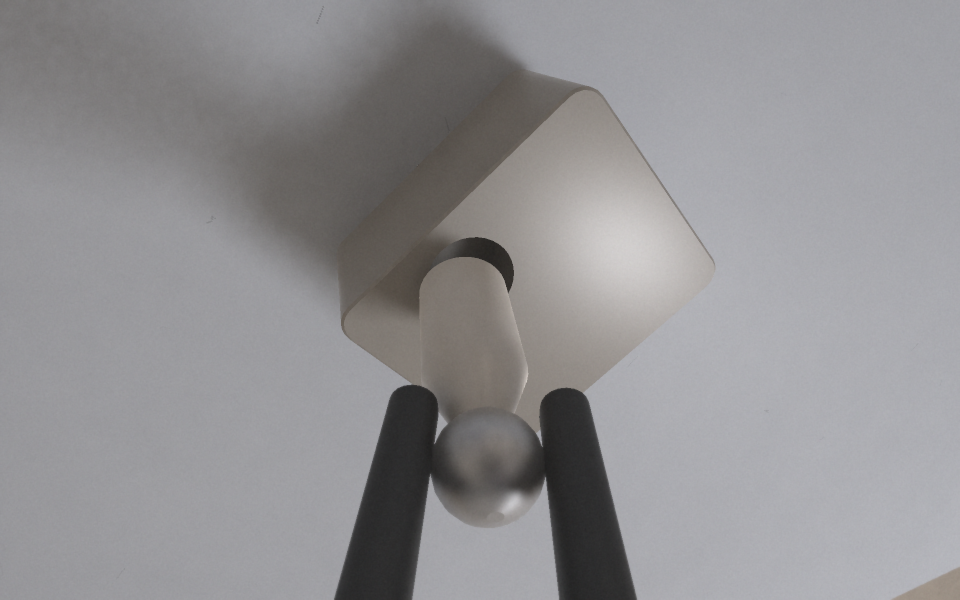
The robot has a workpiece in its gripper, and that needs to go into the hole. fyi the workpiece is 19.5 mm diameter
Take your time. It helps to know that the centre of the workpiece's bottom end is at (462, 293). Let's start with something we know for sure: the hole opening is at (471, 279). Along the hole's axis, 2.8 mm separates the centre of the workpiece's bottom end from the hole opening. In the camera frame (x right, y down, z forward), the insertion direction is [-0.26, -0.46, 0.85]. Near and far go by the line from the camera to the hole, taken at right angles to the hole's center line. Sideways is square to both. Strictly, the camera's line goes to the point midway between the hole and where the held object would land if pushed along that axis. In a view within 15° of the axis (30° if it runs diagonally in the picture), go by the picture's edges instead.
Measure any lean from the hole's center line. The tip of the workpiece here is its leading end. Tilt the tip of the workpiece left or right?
Left

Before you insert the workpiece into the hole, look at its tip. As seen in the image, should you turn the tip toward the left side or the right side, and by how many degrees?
The left side, 10.6 degrees

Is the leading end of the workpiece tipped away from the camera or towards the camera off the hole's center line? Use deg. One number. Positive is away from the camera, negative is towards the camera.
-2.4

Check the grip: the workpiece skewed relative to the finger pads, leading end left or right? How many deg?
Left, 7.6 degrees

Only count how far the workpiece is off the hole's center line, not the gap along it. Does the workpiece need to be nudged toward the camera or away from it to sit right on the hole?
Toward it

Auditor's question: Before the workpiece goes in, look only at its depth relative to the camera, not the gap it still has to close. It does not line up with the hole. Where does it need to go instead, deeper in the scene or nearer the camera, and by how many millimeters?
Nearer the camera, 0.6 mm

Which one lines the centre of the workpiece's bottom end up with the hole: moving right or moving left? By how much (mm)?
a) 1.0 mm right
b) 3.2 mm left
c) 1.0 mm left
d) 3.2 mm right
d

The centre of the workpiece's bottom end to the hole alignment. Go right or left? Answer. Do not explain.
Right

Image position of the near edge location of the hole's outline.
(452, 243)

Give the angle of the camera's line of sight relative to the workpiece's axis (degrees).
34.3 degrees

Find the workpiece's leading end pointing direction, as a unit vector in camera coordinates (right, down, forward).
[-0.11, -0.57, 0.82]

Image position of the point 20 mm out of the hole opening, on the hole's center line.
(496, 322)

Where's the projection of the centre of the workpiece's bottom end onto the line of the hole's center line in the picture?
(474, 284)

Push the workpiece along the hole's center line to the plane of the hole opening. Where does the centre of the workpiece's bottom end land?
(460, 288)

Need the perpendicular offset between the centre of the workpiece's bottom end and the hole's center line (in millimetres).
3.3 mm
